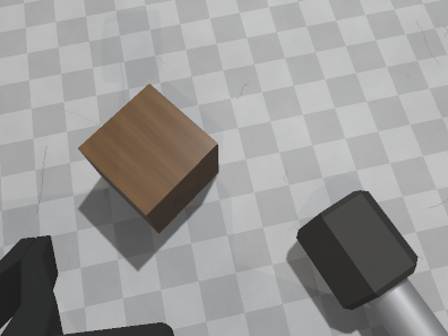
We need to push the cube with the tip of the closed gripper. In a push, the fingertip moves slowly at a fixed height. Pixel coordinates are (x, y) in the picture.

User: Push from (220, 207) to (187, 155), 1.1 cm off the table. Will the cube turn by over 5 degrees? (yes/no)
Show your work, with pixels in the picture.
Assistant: In the picture, it goes mostly up.
The center of mass is at (154, 161). Projected to the push's height, it's at (157, 169).
The push's line passes right of the center of mass.
Pushing up, right of the center of mass, turns it counterclockwise.
Answer: yes
